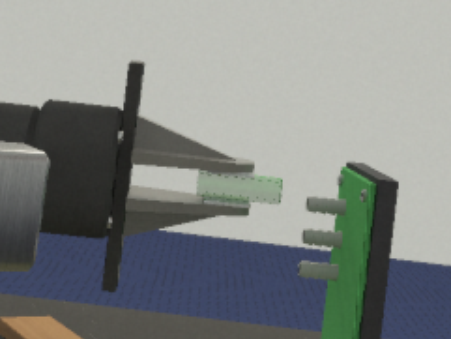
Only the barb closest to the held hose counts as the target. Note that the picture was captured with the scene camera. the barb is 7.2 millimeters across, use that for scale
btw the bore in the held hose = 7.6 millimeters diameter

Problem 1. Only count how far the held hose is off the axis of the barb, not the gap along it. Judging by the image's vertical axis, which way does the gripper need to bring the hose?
Down
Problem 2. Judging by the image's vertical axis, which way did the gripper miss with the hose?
Up
